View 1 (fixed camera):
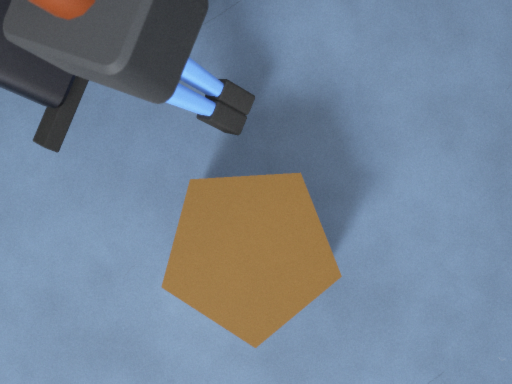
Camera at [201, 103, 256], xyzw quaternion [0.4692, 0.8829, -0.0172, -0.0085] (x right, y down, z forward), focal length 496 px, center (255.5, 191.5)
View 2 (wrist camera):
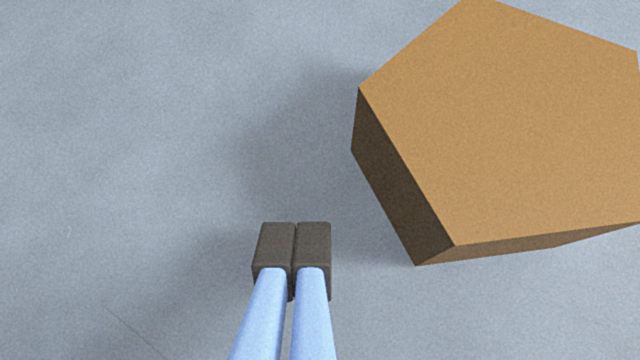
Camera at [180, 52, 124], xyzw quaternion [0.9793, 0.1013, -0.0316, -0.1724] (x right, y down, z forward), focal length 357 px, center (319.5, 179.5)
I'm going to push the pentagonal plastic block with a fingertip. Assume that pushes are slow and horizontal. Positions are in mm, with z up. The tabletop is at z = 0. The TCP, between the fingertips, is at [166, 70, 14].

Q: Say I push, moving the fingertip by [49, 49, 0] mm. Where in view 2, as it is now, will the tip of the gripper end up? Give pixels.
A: [468, 128]

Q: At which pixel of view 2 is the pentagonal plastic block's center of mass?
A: [481, 143]

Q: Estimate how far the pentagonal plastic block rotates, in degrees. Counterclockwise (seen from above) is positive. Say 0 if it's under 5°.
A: -17

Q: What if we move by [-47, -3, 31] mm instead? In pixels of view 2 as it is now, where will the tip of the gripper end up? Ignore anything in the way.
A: [89, 189]
